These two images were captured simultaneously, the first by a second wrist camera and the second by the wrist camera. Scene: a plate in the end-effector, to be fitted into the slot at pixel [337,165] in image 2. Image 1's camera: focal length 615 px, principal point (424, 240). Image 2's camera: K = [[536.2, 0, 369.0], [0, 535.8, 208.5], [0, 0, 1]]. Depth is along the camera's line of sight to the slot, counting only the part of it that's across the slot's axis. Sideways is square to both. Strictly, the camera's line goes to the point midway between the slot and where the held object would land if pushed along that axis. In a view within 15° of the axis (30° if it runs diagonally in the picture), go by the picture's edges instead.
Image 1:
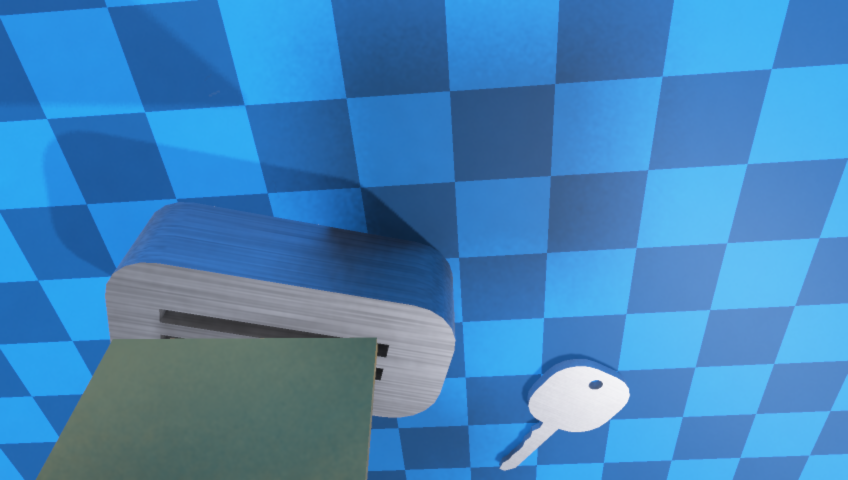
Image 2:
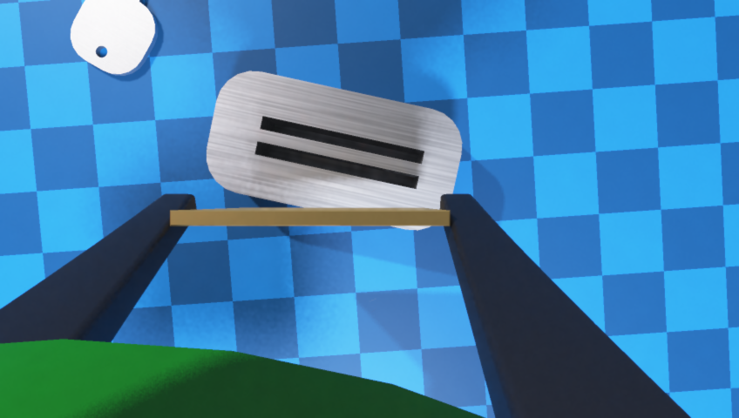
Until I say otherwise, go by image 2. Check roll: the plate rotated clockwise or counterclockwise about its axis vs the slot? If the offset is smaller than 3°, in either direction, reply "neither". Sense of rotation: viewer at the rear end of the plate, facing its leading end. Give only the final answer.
Counterclockwise
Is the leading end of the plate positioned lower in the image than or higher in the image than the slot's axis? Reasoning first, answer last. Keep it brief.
Leading end at (333, 212), slot at (337, 165)
Gap along the axis ≈ 16.1 mm
Pushed straight in, it lands at (337, 210)
Its miss has a component of 44.7 px toward the bottom of the picture
Scale that way ≈ 3.35 px/mm
Offset = 44.7 / 3.35 = 13.3 mm
=> Lower
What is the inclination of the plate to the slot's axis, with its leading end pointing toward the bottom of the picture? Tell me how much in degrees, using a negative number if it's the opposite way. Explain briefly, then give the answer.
Leading end at (333, 212)
50 mm back along its center line: (311, 217)
If it were straight, that would be at (315, 226)
The difference has a component of 8.9 px toward the top of the picture
At about 5.66 px/mm, that's 8.9 / 5.66 = 1.6 mm
Its rear end leans asin(1.6 / 50) = 2° that way, so its leading end points toward the bottom of the picture
=> 2
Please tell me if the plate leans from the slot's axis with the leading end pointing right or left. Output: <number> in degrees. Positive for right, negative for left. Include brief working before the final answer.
Leading end at (333, 212)
50 mm back along its center line: (311, 217)
If it were straight, that would be at (315, 226)
The difference has a component of 3.6 px left
At about 5.68 px/mm, that's 3.6 / 5.68 = 0.6 mm
Its rear end leans asin(0.6 / 50) = 1° that way, so its leading end points right
=> 1
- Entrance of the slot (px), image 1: (275, 333)
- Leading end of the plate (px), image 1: (246, 342)
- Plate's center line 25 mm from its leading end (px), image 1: (208, 464)
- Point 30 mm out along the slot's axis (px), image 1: (240, 452)
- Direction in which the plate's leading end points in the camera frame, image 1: [0.00, -0.60, 0.80]
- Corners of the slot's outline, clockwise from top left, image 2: (257, 141), (419, 176), (416, 189), (254, 154)
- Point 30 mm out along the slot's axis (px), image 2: (329, 160)
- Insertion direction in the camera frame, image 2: [0.00, -0.04, 1.00]
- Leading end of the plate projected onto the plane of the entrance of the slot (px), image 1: (265, 286)
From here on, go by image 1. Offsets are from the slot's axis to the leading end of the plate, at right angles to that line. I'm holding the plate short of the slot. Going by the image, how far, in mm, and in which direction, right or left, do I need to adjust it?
5.0 mm, right
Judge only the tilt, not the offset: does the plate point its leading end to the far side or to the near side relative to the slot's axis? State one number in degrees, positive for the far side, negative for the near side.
-1
